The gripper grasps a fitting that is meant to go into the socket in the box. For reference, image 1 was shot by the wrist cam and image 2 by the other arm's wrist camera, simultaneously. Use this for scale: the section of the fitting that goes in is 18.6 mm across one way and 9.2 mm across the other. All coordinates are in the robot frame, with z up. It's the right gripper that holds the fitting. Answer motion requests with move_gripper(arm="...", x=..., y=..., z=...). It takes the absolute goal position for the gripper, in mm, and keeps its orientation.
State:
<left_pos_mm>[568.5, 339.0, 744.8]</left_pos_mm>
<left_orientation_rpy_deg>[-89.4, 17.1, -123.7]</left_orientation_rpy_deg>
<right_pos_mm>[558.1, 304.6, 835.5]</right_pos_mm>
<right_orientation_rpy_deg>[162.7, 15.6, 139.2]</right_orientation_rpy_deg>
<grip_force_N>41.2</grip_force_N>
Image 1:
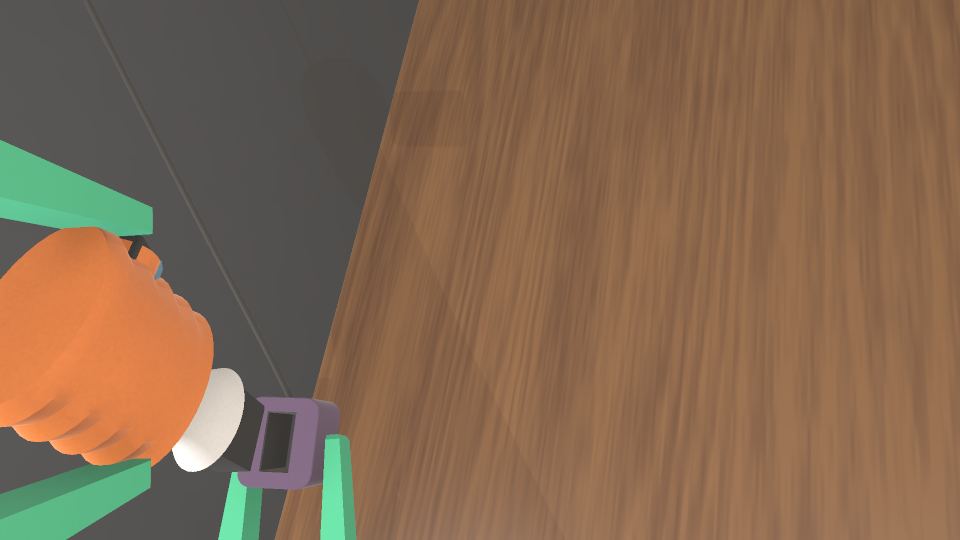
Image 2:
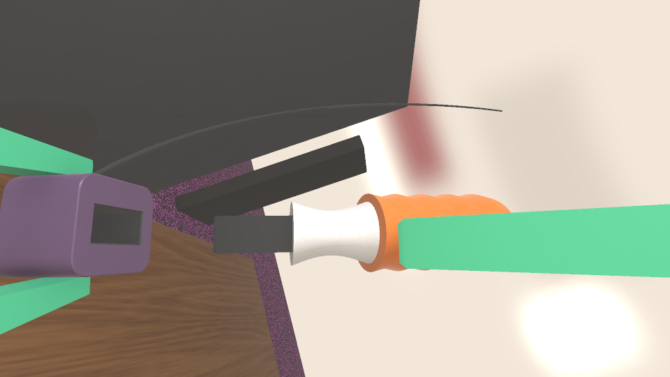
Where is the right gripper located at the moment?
[558.1, 304.6, 835.5]
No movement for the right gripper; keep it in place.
move_gripper(arm="right", x=558.1, y=304.6, z=835.5)
